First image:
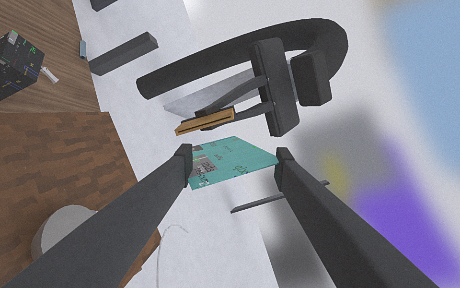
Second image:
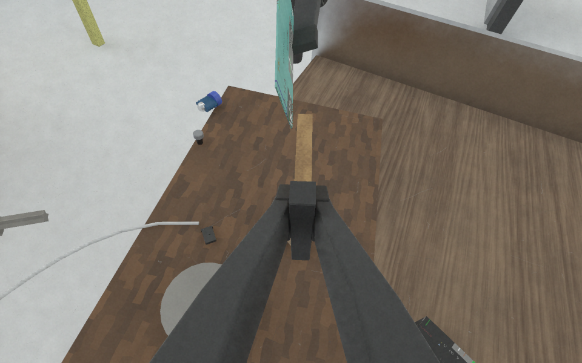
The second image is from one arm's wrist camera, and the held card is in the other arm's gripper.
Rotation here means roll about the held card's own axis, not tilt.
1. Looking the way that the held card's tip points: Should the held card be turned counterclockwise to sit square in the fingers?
No
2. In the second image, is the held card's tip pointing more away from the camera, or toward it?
Toward
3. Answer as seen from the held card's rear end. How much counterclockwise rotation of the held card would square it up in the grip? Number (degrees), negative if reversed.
-13
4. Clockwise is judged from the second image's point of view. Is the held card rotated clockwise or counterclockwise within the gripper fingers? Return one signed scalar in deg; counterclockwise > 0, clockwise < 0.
-13
